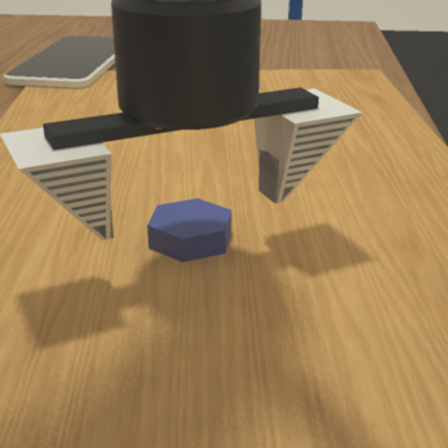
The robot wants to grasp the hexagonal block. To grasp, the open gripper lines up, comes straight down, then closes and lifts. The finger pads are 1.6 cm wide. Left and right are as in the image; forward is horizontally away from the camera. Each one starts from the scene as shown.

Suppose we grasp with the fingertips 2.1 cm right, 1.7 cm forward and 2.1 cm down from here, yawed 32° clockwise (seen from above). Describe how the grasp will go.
A finger hits the hexagonal block on the way in.

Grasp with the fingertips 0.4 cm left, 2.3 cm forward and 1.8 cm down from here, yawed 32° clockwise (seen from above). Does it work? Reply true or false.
true

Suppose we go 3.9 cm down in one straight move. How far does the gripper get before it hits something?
About 2.7 cm

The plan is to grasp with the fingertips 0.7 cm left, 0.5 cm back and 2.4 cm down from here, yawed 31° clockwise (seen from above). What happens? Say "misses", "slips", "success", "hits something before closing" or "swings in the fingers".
slips

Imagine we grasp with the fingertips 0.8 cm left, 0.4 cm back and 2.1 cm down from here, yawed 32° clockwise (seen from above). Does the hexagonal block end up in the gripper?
No.

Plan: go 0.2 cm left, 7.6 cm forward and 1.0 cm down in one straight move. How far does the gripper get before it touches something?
All the way

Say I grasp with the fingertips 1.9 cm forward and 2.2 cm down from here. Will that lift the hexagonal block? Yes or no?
Yes

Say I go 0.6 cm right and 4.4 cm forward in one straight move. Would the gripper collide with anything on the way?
No.

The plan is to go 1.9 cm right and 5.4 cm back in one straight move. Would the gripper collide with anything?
No

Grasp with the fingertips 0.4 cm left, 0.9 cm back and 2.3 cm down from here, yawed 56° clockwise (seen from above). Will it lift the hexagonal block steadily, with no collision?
No

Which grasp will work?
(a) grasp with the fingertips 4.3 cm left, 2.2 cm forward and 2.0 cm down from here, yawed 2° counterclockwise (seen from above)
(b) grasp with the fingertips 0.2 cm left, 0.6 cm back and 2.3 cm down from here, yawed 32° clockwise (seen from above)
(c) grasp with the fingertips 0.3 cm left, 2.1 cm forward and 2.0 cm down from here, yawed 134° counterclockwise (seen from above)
(c)
